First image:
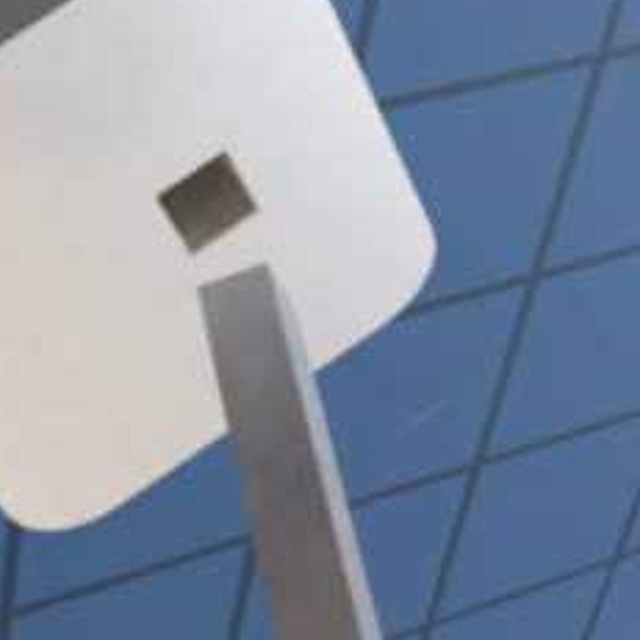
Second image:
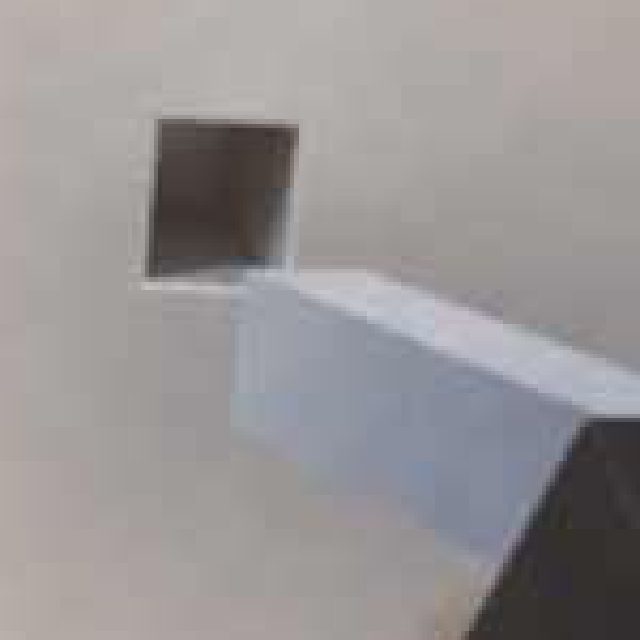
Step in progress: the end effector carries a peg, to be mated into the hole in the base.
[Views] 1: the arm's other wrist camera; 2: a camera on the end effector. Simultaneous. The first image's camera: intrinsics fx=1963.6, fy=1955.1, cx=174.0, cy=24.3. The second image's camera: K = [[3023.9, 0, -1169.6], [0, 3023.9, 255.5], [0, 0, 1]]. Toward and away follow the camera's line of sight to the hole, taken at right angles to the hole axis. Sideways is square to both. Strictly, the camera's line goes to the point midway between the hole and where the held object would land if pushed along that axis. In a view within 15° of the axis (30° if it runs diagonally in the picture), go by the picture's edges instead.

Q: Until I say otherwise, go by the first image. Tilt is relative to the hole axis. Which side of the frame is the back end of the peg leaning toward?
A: Left
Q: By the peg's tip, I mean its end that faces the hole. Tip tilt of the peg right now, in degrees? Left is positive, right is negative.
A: -18°
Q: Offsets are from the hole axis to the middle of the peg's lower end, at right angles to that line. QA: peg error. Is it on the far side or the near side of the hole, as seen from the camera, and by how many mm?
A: Near side, 5.0 mm
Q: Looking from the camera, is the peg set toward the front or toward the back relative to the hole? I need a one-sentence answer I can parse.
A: It is set toward the front.
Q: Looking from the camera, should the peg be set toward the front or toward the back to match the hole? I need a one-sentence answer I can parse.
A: It should be set toward the back.
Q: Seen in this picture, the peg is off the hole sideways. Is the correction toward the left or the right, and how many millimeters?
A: Toward the right, 2.1 mm
